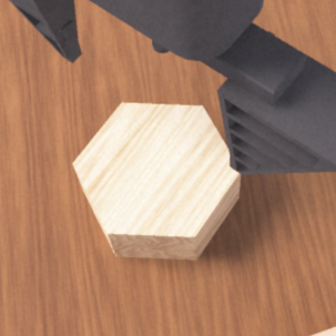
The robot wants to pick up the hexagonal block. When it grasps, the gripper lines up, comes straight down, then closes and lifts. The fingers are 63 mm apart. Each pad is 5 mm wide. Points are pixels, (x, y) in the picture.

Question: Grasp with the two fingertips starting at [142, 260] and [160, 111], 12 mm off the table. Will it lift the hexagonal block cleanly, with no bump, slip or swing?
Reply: Yes.
